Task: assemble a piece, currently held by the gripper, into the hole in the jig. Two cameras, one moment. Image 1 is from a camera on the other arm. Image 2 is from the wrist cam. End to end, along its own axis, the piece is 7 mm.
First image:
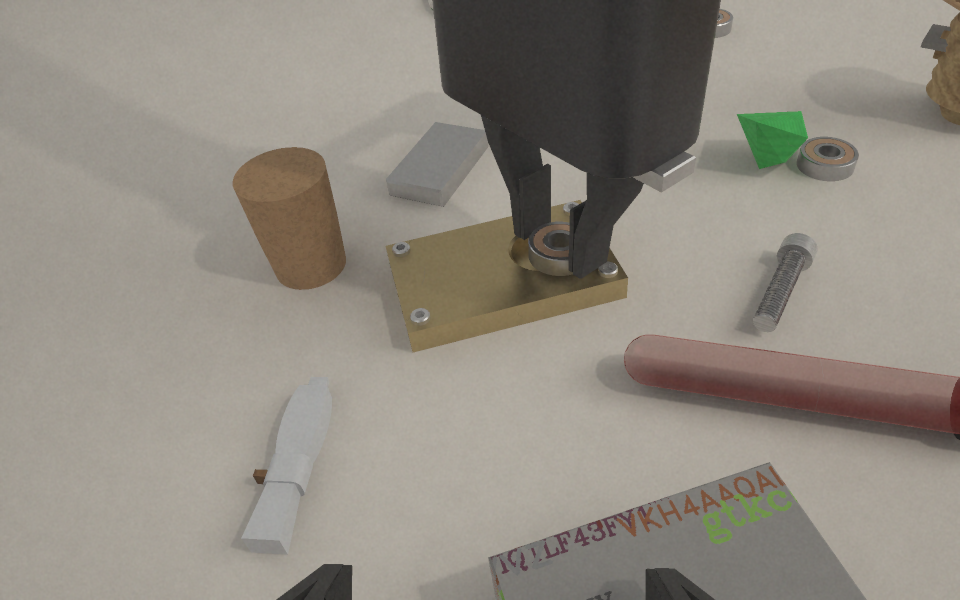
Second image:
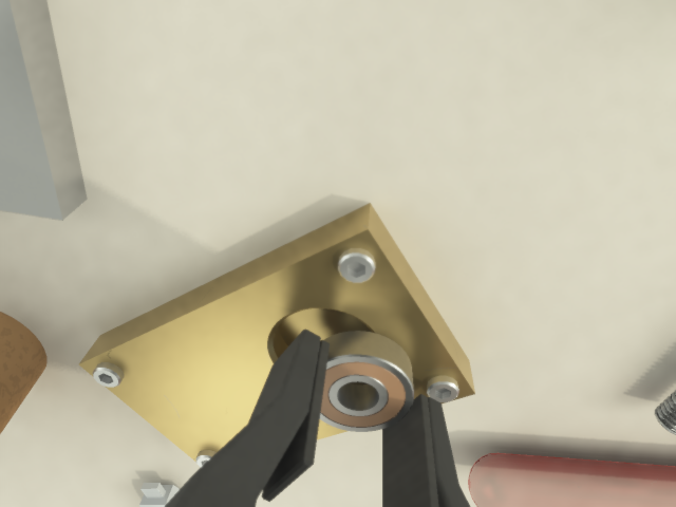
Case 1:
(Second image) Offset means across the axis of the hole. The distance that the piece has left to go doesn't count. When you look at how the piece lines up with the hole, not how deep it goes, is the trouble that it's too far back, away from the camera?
Yes
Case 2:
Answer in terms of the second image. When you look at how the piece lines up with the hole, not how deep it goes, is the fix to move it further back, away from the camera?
No
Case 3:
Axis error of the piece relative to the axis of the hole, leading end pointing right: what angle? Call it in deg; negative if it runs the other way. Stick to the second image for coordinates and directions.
-1.5
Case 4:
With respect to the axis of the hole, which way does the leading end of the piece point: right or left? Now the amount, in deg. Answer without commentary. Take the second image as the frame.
1.5 degrees left
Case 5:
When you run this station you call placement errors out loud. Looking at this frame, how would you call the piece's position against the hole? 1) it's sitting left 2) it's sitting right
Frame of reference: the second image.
2
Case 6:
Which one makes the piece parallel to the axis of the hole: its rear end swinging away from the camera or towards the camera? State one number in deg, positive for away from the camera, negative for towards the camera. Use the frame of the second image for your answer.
2.7
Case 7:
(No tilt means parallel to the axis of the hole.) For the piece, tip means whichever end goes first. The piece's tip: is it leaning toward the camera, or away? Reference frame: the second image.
away
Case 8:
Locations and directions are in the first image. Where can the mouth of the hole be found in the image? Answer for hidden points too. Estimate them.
(541, 248)
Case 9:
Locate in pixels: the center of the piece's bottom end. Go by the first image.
(559, 255)
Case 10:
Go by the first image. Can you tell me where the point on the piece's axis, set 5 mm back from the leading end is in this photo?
(559, 245)
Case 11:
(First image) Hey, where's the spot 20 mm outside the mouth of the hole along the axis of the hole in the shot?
(540, 205)
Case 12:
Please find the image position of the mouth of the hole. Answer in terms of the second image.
(324, 352)
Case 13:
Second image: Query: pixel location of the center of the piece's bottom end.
(359, 370)
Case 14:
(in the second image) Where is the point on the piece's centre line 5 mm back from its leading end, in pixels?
(358, 388)
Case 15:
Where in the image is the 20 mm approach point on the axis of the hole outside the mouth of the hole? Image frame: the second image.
(311, 431)
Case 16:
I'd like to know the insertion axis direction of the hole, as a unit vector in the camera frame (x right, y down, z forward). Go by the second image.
[0.10, -0.56, 0.82]
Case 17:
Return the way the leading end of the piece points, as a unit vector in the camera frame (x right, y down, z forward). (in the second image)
[0.07, -0.52, 0.85]
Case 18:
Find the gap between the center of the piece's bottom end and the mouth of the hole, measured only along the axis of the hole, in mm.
1
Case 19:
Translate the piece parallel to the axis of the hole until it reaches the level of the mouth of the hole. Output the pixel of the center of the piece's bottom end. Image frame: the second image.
(359, 367)
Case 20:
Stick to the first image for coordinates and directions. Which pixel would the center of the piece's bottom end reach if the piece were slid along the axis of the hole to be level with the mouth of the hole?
(559, 257)
